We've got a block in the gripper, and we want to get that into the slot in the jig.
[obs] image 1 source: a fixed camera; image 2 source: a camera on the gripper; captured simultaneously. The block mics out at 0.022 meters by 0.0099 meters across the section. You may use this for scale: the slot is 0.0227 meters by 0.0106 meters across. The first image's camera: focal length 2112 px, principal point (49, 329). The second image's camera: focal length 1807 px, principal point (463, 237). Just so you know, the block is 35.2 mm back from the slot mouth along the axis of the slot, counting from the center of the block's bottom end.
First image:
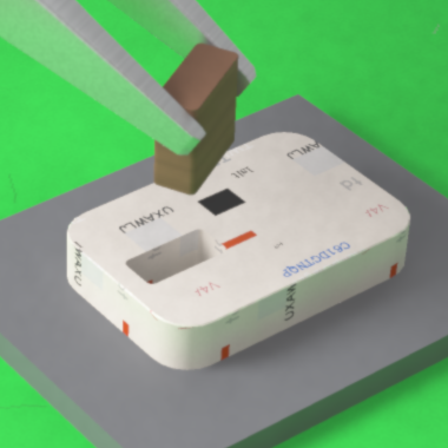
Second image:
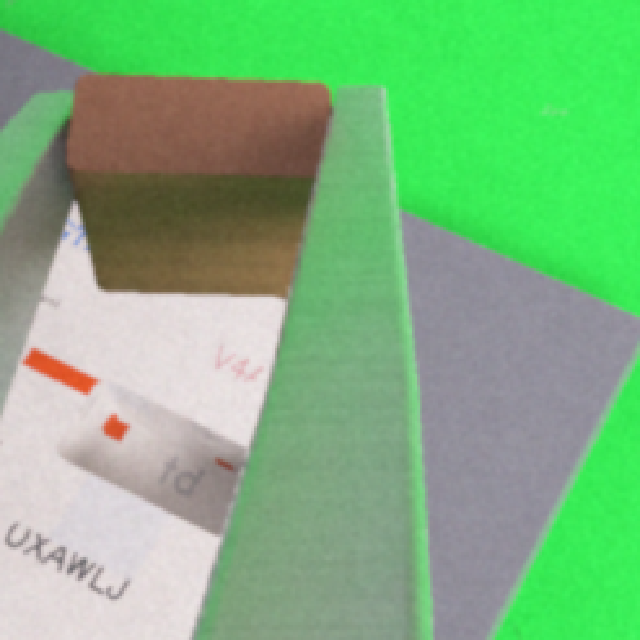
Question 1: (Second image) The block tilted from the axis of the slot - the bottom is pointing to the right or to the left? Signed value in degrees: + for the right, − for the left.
-3

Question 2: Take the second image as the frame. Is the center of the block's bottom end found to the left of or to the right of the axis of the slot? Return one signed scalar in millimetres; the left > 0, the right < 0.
-11

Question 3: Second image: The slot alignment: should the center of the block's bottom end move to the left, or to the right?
Left

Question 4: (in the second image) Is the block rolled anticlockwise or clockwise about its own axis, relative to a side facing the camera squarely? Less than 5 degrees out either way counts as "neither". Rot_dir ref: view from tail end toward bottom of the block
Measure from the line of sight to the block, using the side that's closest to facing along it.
Clockwise

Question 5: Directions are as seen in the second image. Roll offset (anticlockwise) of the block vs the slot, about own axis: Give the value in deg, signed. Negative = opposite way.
+27

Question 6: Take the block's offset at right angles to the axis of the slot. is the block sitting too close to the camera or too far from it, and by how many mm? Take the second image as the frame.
too far from the camera, 4 mm

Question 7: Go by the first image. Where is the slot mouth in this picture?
(176, 256)

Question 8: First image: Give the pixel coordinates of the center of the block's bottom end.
(194, 160)

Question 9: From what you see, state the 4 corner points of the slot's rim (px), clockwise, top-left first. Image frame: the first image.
(122, 262), (200, 227), (229, 250), (150, 285)

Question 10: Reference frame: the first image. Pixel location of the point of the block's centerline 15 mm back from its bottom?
(196, 105)

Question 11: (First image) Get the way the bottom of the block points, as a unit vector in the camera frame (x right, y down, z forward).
[0.02, 0.73, 0.69]

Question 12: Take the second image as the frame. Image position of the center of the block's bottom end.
(214, 250)

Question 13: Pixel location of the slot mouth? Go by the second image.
(162, 456)

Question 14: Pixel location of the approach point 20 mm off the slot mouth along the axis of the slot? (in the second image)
(134, 384)

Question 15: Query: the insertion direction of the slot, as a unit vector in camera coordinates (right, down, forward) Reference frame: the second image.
[-0.01, 0.48, 0.88]

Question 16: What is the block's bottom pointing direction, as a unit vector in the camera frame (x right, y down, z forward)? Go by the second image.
[-0.07, 0.48, 0.87]

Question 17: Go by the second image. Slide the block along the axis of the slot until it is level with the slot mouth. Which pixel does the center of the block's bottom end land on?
(250, 395)

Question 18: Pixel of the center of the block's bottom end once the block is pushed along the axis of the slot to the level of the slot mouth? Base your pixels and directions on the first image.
(188, 288)

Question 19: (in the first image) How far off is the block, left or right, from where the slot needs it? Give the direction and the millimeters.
3 mm right

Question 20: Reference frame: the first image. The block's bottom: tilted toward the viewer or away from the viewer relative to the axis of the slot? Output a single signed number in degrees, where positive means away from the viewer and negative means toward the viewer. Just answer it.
+3

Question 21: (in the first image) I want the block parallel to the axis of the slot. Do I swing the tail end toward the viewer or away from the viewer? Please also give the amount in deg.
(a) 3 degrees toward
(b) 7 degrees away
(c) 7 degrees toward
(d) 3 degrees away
d

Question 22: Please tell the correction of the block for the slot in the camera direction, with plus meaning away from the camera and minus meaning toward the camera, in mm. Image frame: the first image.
+12 mm

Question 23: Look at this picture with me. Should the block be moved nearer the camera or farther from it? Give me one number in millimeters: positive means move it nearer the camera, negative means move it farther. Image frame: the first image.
-12 mm
